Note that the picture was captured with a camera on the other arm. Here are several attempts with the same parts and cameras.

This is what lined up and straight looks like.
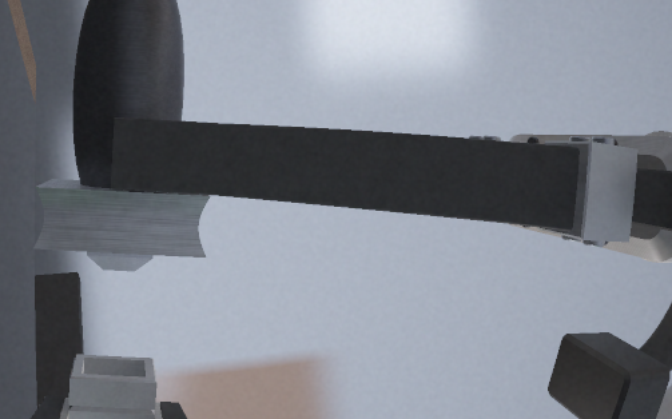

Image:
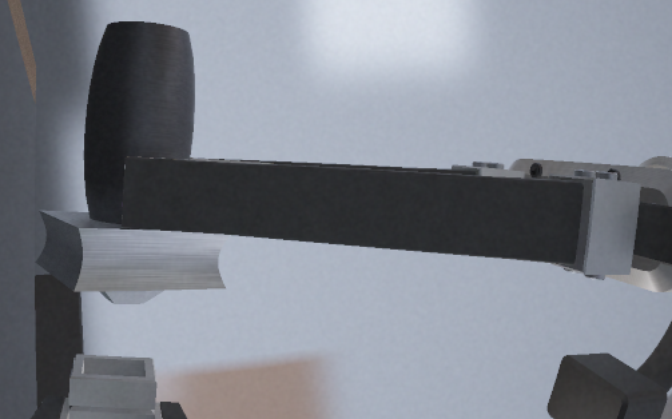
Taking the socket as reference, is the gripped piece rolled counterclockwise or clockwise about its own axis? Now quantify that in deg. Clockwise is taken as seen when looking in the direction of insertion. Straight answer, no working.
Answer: 24° counterclockwise
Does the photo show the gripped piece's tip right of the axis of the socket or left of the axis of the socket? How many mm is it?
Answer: 1.7 mm right
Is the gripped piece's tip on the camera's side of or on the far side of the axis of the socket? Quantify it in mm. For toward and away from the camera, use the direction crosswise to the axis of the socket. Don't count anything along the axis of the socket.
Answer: 0.0 mm
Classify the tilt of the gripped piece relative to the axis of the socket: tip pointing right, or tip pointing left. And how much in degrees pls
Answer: 2° left
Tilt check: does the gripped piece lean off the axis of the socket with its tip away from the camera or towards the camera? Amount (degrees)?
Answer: 1° towards

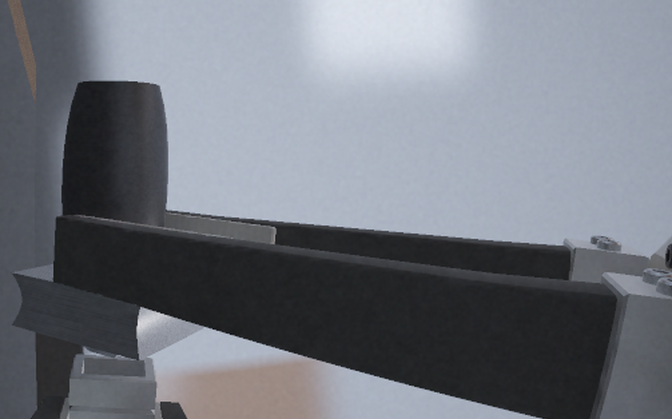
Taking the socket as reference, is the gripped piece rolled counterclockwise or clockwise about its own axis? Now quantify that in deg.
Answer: 34° clockwise
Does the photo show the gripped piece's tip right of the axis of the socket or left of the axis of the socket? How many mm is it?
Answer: 1.5 mm left
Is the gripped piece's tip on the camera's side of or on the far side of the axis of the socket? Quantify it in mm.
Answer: 0.8 mm to the far side
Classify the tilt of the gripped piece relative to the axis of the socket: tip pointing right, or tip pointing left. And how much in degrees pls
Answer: 1° right
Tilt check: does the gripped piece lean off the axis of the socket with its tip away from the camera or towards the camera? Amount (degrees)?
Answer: 0°

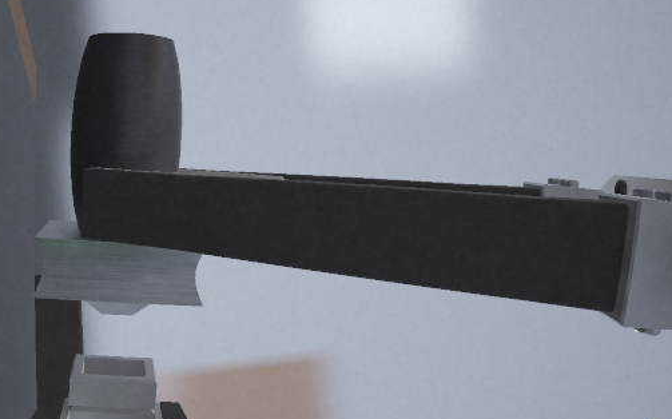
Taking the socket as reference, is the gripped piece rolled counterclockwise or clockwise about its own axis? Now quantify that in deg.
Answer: 0°
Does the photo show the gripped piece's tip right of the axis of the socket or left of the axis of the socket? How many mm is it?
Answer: 0.1 mm right
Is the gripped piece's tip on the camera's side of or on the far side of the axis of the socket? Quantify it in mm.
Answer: 0.0 mm
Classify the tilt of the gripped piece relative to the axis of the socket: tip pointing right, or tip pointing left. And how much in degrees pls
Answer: 0°
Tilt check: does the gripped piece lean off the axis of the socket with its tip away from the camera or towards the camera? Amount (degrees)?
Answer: 0°

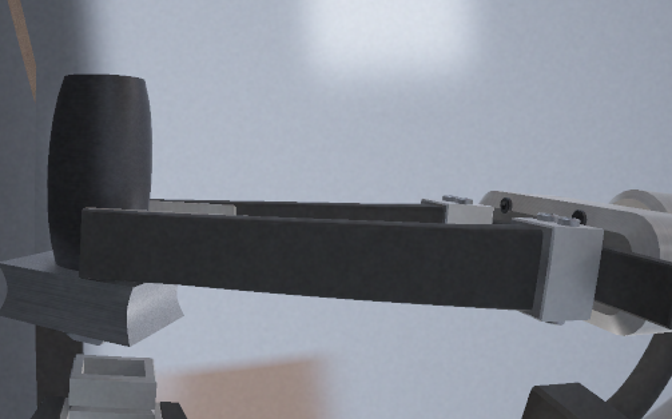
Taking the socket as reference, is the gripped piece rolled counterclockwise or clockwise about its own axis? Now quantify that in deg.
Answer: 28° clockwise
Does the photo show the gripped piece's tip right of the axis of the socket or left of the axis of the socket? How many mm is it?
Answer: 5.5 mm left
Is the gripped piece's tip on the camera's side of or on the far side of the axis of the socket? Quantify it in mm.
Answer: 4.2 mm to the far side
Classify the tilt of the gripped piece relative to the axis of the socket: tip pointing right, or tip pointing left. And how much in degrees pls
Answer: 0°
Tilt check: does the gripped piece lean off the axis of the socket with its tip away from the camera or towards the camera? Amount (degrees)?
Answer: 0°
